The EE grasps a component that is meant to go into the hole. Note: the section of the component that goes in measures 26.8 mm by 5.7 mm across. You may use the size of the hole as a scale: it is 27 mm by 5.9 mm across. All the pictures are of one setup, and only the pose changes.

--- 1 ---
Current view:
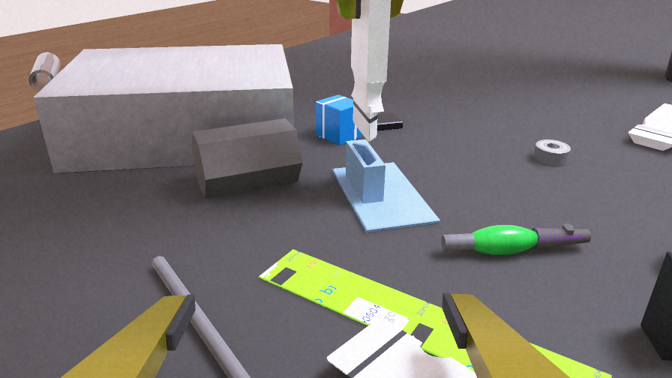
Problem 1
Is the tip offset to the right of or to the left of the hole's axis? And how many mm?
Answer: 0 mm
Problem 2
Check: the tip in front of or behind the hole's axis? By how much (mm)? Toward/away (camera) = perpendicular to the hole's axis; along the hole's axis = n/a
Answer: 0 mm
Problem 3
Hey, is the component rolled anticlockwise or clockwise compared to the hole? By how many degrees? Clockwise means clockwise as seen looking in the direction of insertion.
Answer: 0°
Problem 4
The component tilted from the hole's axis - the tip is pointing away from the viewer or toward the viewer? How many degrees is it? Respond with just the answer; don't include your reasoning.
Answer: 0°
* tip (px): (365, 131)
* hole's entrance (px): (365, 152)
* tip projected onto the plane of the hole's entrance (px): (365, 152)

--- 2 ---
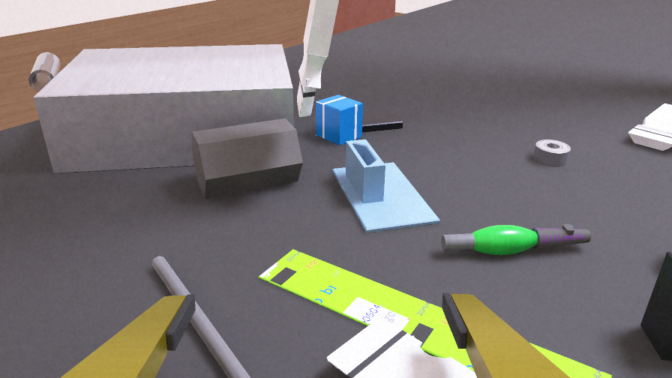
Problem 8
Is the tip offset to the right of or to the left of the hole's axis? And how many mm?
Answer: 29 mm left
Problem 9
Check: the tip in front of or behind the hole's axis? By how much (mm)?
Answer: 5 mm in front
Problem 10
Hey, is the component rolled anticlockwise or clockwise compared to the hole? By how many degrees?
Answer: 8° clockwise
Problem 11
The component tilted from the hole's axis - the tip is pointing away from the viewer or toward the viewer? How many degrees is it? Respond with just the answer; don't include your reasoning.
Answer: 3° toward
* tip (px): (303, 108)
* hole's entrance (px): (365, 152)
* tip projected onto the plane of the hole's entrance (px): (304, 156)

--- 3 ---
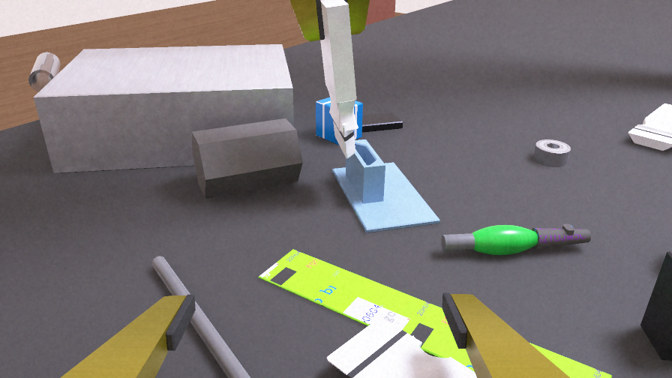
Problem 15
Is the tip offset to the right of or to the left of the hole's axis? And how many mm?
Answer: 9 mm left
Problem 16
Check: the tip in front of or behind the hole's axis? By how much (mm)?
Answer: 3 mm in front
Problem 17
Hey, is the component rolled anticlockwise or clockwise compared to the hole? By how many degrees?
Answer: 2° clockwise
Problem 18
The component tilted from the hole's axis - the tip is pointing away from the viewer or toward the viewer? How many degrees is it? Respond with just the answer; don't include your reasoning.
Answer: 3° away
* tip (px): (346, 146)
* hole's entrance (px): (365, 152)
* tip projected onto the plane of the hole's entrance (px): (345, 154)

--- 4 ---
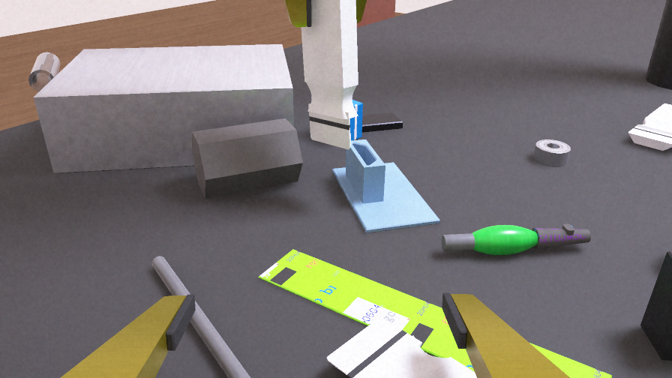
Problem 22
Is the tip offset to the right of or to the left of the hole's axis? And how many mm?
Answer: 15 mm left
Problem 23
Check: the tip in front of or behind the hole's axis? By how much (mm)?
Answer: 11 mm in front
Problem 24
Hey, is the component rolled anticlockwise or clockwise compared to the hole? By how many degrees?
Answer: 29° anticlockwise
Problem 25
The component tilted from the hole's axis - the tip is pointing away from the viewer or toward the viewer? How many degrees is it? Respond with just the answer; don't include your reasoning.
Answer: 6° toward
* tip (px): (333, 143)
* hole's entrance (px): (365, 152)
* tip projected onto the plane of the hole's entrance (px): (333, 161)

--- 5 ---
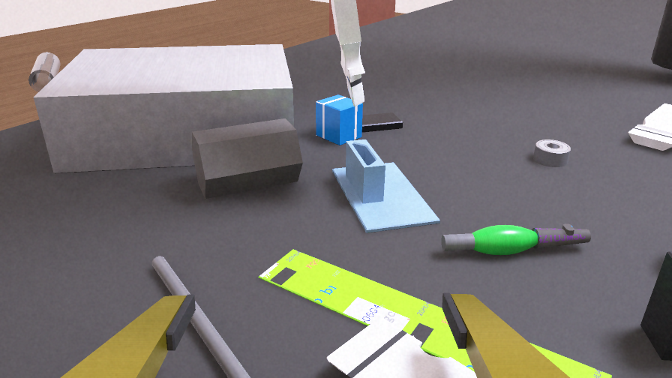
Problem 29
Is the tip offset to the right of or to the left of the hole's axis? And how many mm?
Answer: 5 mm left
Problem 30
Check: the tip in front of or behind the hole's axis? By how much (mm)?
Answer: 1 mm behind
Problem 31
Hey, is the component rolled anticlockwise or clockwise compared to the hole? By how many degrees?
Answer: 10° clockwise
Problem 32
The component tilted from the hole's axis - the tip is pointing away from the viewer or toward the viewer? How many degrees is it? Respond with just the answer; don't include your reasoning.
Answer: 1° toward
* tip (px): (356, 97)
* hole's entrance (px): (365, 152)
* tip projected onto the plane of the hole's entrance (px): (355, 151)

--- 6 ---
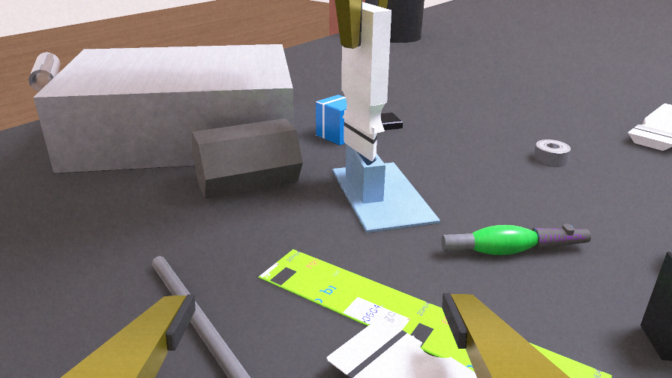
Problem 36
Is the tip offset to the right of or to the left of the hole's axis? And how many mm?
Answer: 1 mm left
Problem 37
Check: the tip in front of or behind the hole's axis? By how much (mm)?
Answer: 2 mm behind
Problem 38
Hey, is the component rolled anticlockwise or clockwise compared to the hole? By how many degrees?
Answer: 16° anticlockwise
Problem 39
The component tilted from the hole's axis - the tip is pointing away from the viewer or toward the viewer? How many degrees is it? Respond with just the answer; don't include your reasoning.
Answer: 0°
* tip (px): (362, 150)
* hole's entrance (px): (365, 152)
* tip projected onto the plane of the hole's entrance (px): (362, 151)

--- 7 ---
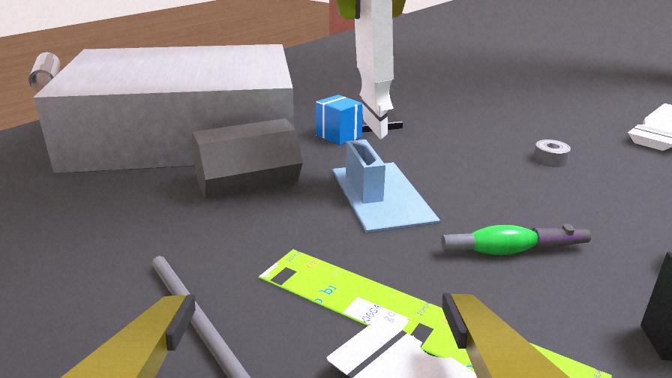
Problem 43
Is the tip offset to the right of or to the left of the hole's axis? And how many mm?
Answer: 5 mm right
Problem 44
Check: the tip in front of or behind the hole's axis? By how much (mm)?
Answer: 5 mm behind
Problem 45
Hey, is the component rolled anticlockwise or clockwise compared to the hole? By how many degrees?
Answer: 1° anticlockwise
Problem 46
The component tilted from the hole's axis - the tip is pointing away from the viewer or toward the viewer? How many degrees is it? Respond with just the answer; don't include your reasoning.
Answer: 1° away
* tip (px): (376, 128)
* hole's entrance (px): (365, 152)
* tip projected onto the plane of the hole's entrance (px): (375, 148)

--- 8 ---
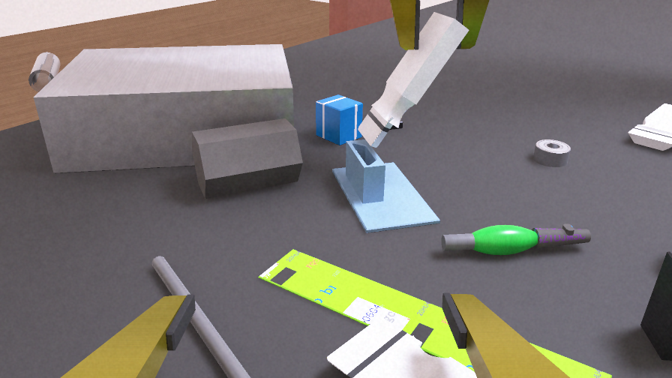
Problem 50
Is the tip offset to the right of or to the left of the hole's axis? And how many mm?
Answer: 1 mm right
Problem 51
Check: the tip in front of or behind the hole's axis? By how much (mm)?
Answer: 8 mm behind
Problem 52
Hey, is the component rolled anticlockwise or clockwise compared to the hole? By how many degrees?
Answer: 4° clockwise
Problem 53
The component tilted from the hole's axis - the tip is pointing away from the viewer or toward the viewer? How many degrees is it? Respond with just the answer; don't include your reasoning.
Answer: 14° toward
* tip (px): (367, 139)
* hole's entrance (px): (365, 152)
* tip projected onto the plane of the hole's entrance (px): (367, 146)
